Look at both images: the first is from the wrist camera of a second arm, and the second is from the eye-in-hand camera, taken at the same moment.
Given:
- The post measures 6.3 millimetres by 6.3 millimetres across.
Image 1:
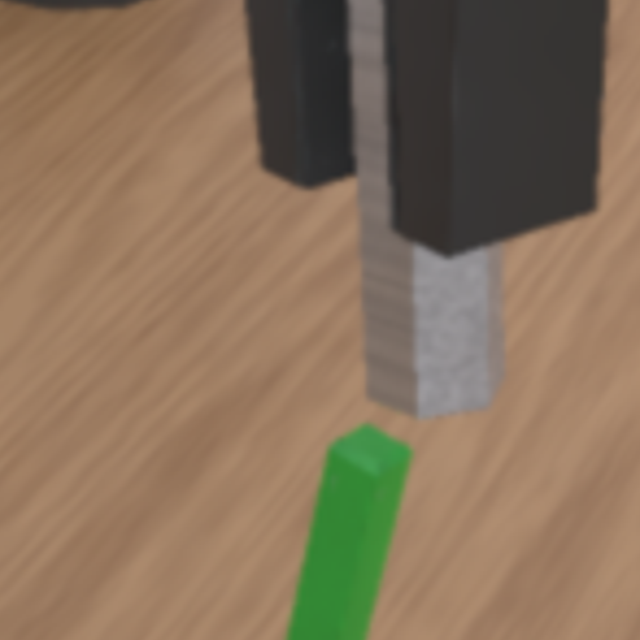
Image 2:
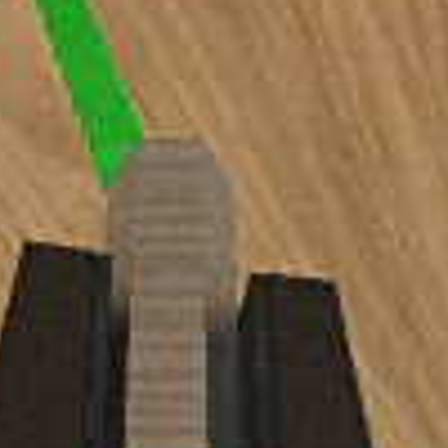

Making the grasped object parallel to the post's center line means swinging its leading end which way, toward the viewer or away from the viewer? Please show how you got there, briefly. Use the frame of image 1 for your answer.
If it were straight, the grasped object would be seen about 56° from end-on
It's seen about 64° from end-on
Its tail end leans 64 - 56 = 8° away from the viewer, so its leading end points toward the viewer
Answer: away
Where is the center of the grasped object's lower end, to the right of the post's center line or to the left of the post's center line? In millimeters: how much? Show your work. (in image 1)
Leading end at (435, 390), post at (372, 441)
Gap along the axis ≈ 7.4 mm
Pushed straight on, it lands at (420, 450)
Its miss has a component of 48.7 px to the right
Scale that way ≈ 10.29 px/mm
Offset = 48.7 / 10.29 = 4.7 mm
Answer: right, 4.7 mm
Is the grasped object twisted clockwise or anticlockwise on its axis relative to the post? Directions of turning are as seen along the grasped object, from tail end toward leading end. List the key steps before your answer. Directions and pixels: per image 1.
Across its leading end, its midline runs from (387, 372) to (485, 409)
Matched to the post, that would run from (381, 375) to (491, 405)
So it's rolled about 8° clockwise
Answer: clockwise
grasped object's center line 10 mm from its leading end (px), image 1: (432, 297)
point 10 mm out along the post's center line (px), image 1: (391, 359)
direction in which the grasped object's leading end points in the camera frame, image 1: [0.13, 0.88, 0.45]
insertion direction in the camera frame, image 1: [-0.06, 0.79, 0.62]
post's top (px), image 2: (124, 169)
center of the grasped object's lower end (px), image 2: (170, 179)
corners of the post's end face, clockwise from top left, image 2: (98, 158), (142, 145), (150, 180), (106, 193)
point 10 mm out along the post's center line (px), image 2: (145, 221)
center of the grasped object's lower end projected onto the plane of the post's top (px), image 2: (154, 143)
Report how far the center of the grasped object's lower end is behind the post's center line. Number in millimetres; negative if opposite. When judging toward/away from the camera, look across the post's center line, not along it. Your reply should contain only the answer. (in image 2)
-1.9
